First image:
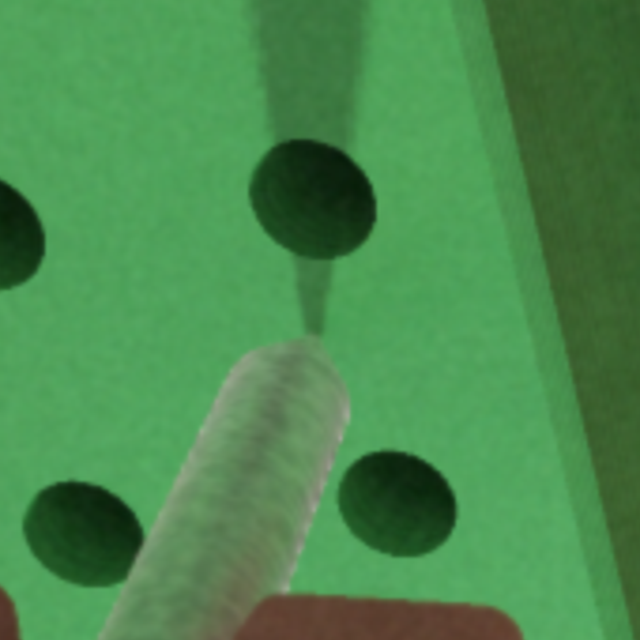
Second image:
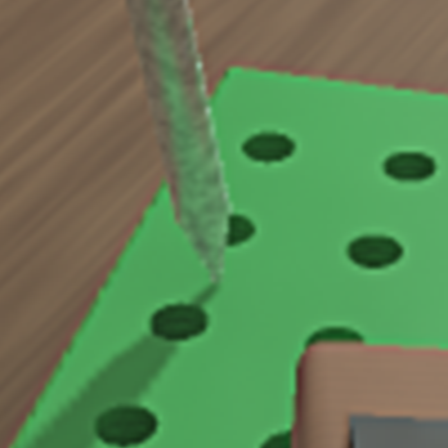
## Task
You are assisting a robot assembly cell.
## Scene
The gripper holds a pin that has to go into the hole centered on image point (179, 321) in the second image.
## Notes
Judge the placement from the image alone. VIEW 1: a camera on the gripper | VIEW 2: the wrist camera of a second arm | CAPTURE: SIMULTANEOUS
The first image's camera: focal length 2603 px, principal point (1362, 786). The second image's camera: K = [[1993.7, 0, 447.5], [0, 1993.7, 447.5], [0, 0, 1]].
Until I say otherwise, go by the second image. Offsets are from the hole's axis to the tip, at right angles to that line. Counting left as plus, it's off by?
-4.1 mm
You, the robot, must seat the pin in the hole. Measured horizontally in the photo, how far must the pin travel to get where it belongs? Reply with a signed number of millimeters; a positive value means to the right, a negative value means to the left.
-4.1 mm
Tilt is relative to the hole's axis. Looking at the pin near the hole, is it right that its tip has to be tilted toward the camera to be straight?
No
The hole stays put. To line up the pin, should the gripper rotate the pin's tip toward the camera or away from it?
Rotate the tip 3° away from the camera.
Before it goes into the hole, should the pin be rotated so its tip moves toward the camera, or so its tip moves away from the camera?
It should be rotated so its tip moves away from the camera.
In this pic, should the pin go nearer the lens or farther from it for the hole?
Nearer
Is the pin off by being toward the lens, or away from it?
Away from the lens, 5.9 mm.
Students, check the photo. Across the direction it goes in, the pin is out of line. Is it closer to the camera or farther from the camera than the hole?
Farther
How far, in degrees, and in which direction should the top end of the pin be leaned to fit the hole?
7° to the right
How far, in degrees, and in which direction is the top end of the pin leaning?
7° to the left
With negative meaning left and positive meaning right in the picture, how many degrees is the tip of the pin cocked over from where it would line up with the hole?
7°
